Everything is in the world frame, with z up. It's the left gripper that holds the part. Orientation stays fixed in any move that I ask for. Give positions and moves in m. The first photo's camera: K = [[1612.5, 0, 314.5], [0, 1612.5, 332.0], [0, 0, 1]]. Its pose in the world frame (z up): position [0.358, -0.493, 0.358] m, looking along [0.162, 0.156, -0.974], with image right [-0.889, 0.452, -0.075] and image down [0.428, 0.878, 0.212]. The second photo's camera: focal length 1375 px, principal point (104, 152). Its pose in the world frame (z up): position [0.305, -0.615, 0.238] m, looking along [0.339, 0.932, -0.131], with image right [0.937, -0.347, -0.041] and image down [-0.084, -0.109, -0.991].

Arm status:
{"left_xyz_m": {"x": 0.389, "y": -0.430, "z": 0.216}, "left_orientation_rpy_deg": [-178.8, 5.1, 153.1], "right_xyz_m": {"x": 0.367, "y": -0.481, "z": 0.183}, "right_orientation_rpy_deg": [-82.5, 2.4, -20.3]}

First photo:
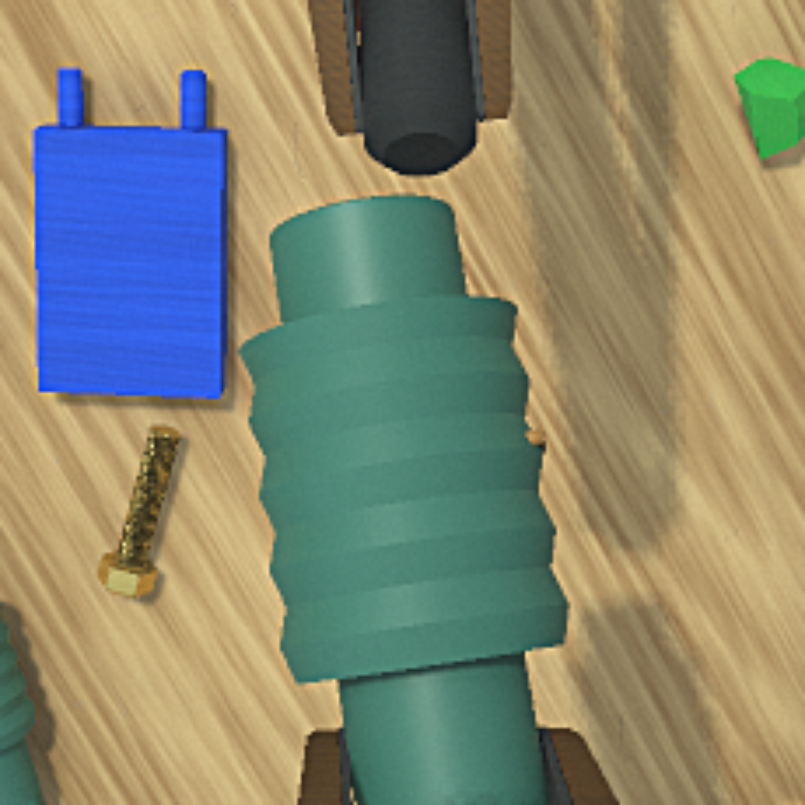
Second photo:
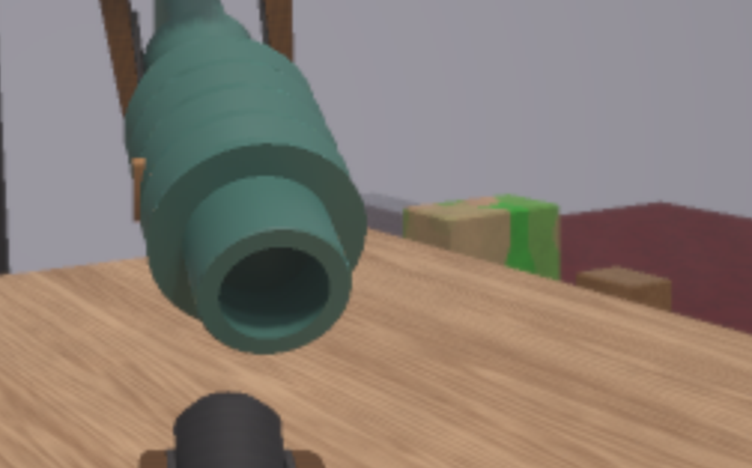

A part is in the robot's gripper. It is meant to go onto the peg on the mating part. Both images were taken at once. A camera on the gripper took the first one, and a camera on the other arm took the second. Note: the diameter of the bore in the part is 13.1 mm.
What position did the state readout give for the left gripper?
{"x": 0.389, "y": -0.430, "z": 0.216}
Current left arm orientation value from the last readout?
[-178.8, 5.1, 153.1]
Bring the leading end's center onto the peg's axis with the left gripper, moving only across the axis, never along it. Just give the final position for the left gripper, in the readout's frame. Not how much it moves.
{"x": 0.385, "y": -0.424, "z": 0.212}
